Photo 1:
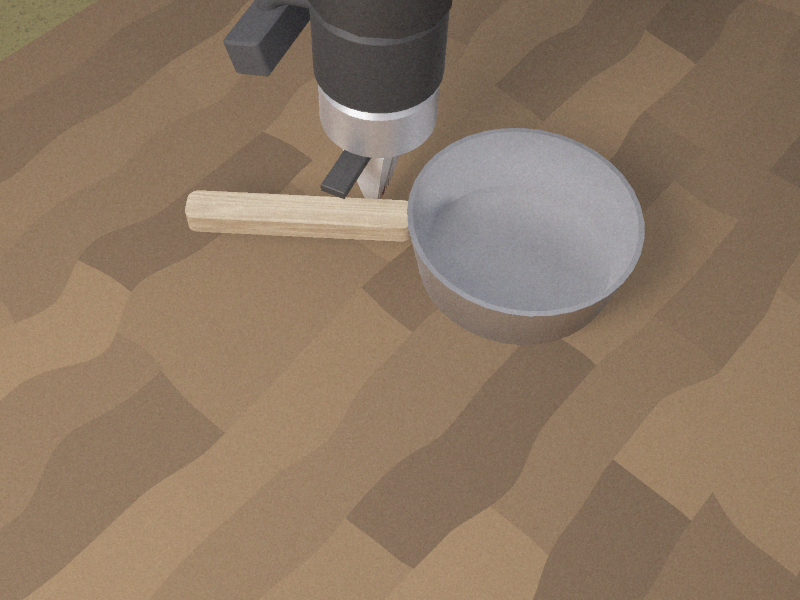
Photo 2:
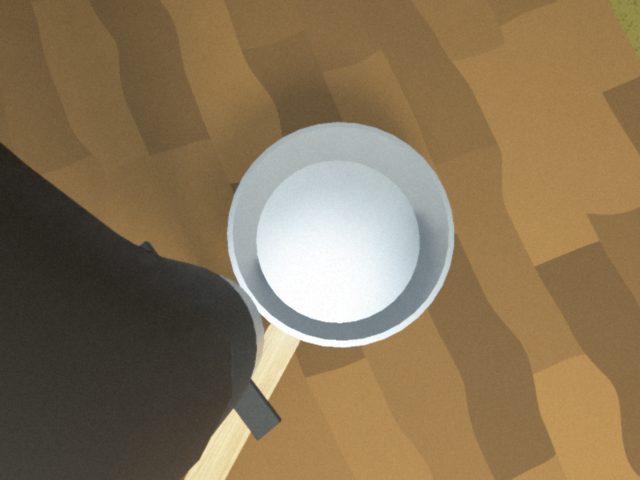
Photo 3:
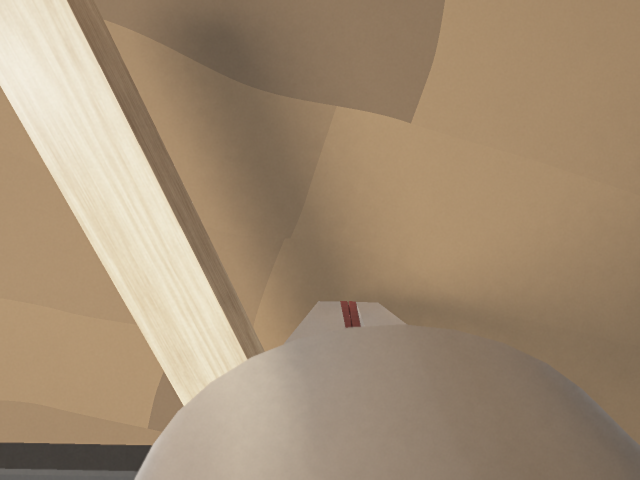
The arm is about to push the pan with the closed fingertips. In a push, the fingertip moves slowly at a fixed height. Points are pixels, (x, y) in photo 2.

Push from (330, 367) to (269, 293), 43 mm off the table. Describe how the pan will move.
It slides, and turns clockwise by about 25° (seen from above).
